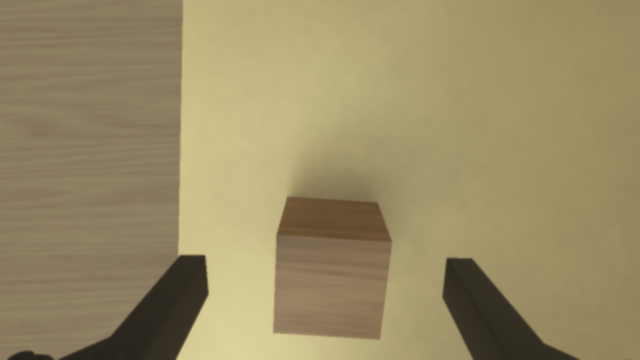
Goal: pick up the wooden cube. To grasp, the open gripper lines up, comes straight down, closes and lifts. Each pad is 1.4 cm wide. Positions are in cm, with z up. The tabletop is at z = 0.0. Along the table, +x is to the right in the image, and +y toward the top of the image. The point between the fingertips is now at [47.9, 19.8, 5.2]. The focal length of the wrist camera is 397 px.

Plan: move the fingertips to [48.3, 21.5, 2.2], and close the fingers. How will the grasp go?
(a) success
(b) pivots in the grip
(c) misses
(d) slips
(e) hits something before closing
c
